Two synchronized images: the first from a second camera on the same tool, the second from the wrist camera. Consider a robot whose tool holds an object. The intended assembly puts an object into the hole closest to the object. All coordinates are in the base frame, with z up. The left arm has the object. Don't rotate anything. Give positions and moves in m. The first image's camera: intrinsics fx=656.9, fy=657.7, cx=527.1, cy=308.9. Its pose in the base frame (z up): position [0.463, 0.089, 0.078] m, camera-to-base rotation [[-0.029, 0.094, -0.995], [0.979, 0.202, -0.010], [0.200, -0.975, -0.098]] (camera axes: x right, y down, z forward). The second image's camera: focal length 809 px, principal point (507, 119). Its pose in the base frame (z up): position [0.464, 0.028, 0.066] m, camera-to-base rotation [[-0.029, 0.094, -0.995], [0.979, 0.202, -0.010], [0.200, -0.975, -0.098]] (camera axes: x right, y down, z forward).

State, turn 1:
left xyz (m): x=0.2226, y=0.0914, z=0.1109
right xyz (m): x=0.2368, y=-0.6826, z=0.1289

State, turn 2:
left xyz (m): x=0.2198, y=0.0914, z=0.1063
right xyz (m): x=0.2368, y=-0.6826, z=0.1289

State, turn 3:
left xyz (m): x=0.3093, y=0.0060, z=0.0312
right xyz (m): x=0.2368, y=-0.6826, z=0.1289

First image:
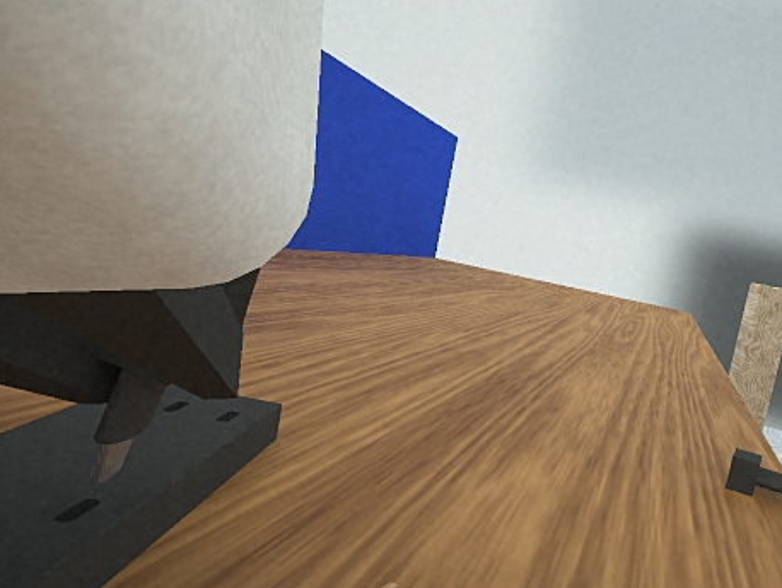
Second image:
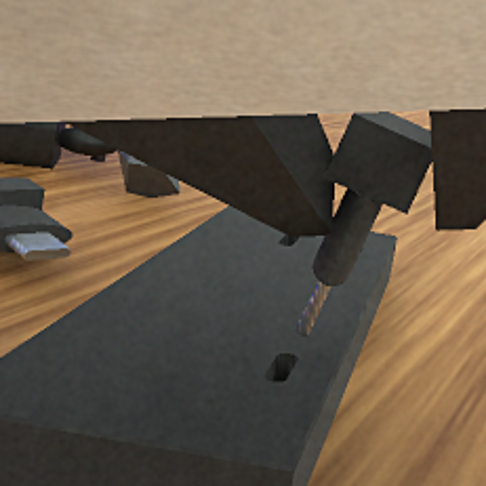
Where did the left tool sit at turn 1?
x=0.2226, y=0.0914, z=0.1109

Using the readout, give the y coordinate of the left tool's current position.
0.0060 m
